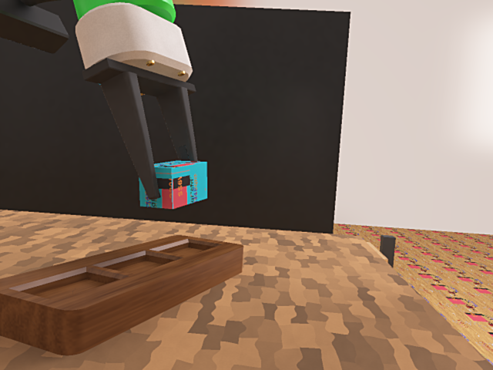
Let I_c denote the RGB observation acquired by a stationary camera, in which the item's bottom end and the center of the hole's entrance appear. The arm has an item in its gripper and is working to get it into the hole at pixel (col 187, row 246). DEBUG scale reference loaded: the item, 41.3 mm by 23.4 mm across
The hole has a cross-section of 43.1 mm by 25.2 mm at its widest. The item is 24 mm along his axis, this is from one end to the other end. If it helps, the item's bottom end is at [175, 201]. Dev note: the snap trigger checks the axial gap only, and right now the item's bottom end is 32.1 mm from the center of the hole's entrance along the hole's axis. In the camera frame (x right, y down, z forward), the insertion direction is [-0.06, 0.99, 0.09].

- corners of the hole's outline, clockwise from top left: [153, 249], [188, 239], [219, 244], [186, 255]
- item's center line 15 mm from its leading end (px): [174, 178]
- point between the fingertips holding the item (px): [177, 196]
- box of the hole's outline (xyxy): [153, 239, 219, 255]
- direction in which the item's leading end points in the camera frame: [0.00, 0.99, 0.16]
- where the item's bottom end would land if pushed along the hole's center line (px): [172, 251]
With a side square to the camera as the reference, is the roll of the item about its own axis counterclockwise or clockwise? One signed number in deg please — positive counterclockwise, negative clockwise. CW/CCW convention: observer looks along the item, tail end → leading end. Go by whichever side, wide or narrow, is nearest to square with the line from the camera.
-34
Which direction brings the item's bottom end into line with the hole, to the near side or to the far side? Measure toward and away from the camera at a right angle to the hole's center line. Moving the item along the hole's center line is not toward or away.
far side
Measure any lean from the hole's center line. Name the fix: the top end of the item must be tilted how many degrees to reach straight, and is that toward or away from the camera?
3 degrees away from the camera
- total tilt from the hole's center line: 6 degrees
